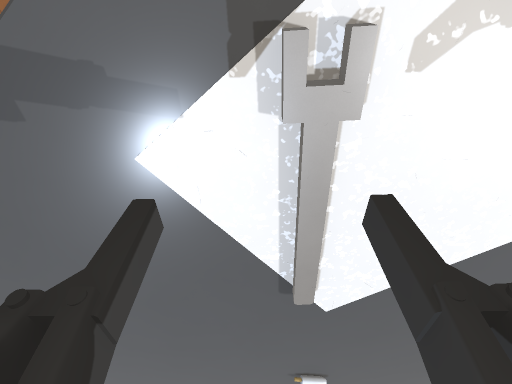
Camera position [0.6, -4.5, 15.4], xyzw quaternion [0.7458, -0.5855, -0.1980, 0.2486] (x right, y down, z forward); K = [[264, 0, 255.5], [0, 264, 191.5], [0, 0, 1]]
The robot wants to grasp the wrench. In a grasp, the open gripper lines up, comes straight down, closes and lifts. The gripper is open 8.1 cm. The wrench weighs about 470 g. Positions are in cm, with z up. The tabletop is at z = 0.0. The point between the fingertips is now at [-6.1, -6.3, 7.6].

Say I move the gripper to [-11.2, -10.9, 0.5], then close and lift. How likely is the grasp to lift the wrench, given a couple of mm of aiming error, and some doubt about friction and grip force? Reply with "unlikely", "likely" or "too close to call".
likely

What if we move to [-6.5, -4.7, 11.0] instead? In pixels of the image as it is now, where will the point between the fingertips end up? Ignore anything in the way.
[206, 289]

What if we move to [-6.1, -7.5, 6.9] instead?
[289, 207]
